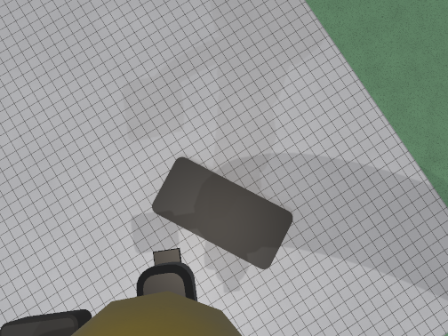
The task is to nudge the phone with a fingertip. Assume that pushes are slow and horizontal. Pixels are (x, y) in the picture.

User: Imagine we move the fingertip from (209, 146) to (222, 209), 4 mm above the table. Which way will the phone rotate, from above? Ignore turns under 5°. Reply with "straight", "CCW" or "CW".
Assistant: CCW
